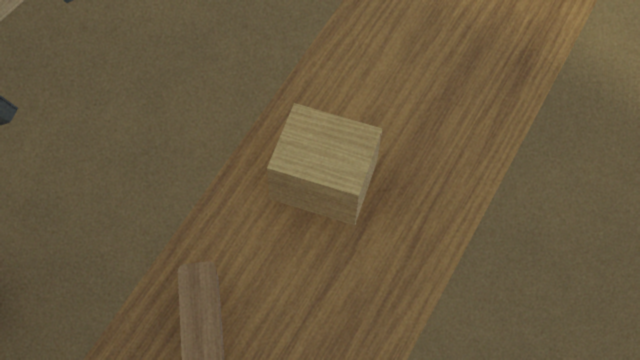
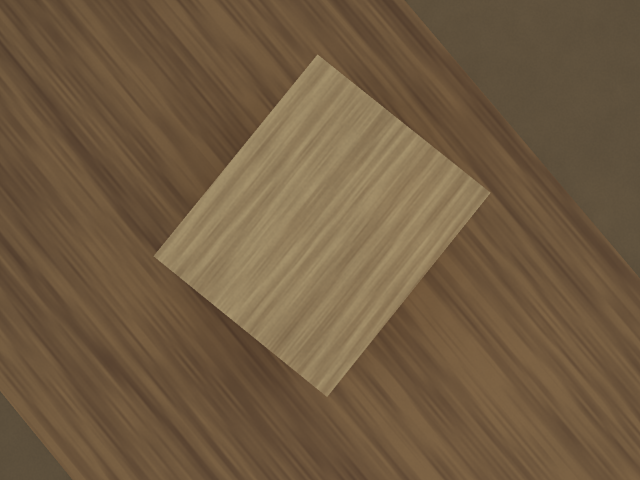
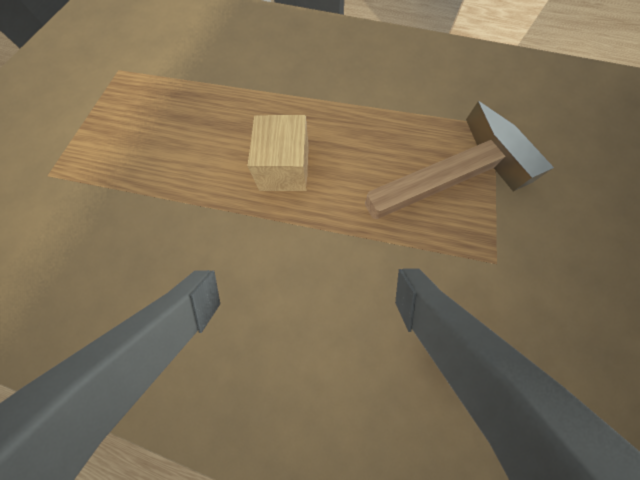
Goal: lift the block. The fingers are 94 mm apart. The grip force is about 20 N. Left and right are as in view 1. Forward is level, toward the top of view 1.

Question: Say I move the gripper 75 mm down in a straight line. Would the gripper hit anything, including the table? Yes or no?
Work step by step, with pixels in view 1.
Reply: Path of the gripper's tip: (44, 53) to (72, 114)
Height above the table: 150 mm to 75 mm
Nothing is in the way.
Answer: No
